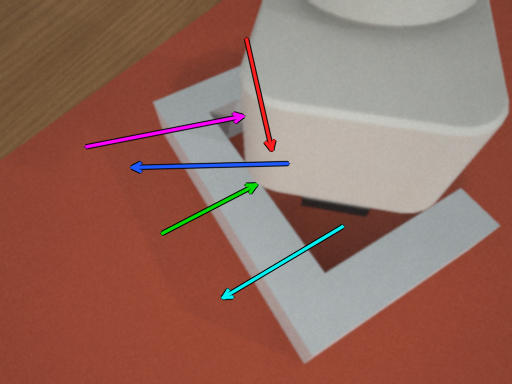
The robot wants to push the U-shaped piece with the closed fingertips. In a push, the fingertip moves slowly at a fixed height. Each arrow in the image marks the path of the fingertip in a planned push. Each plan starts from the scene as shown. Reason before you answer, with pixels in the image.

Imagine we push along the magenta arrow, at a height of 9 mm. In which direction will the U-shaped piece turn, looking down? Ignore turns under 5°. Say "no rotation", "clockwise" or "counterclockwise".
Center of mass: (283, 184)
Path: (86, 146) to (242, 116)
Looking along the push, its line passes 53 mm left of the center of mass.
Pushing on the left turns it clockwise.
Answer: clockwise

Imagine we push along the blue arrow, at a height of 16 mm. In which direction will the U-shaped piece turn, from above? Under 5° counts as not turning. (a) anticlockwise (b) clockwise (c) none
Center of mass: (283, 184)
Path: (287, 163) to (132, 167)
Looking along the push, its line passes 11 mm right of the center of mass.
Pushing on the right turns it counterclockwise.
Answer: a
